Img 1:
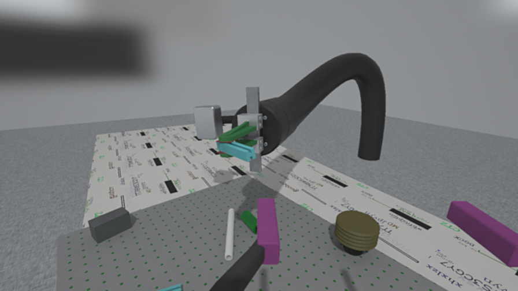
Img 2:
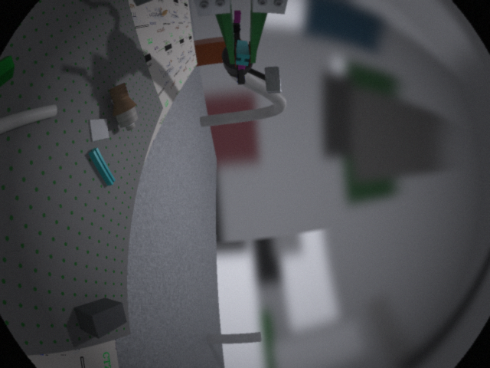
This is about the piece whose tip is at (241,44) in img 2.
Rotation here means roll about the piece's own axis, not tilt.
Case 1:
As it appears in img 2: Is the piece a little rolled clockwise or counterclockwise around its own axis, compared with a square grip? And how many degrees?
10 deg clockwise
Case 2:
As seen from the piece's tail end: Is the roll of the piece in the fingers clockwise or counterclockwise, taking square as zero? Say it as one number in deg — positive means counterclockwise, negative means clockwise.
-10
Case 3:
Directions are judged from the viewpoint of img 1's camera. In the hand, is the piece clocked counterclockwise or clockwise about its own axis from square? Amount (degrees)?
10 deg counterclockwise
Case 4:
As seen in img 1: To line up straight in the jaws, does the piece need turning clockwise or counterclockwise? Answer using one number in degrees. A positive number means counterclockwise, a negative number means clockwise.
-10
